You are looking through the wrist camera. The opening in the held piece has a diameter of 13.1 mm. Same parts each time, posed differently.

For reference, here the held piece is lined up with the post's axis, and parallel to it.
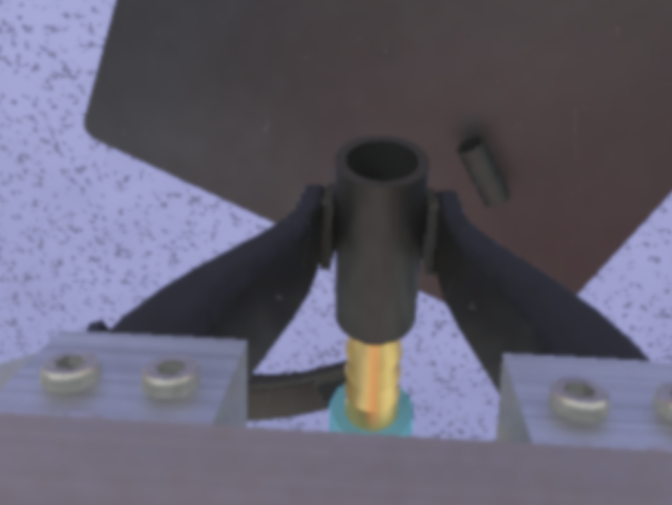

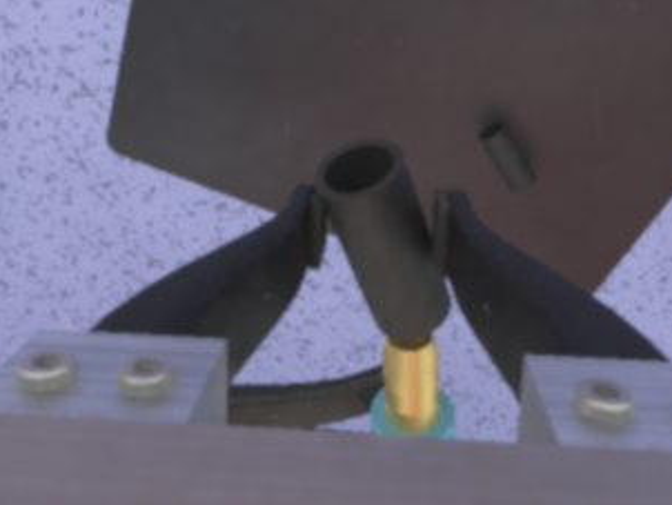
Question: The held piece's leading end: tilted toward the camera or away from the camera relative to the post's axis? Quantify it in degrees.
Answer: away, 3 degrees

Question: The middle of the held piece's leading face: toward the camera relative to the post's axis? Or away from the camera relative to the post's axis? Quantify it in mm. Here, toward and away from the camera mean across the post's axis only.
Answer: away, 1.9 mm

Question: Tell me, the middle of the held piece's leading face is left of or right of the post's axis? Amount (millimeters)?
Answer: right, 0.7 mm
